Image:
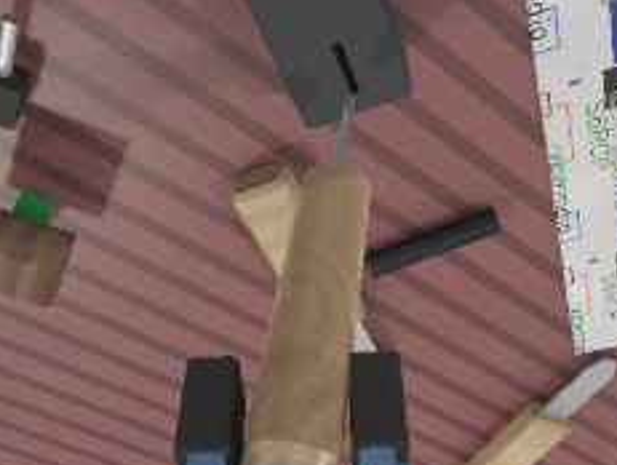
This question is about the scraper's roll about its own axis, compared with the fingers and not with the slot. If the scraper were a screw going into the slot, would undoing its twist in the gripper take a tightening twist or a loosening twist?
It would take a loosening twist of 16.3 degrees.
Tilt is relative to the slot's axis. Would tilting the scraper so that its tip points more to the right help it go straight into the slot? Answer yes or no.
no
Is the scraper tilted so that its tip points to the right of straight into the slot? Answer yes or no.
yes
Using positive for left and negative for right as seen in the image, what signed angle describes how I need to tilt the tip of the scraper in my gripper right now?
7.0°
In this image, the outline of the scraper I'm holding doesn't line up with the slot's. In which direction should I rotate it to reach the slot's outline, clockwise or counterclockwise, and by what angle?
Counterclockwise, 36.1°.
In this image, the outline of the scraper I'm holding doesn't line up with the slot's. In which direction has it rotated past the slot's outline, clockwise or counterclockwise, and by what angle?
Clockwise, 36.1°.
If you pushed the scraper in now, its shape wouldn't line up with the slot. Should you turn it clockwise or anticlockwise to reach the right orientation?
Turn it anticlockwise.
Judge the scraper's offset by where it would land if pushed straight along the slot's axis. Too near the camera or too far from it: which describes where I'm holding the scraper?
Too far from it.
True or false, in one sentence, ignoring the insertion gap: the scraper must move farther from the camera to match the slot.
False, it must not move farther from the camera.
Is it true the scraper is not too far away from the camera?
No
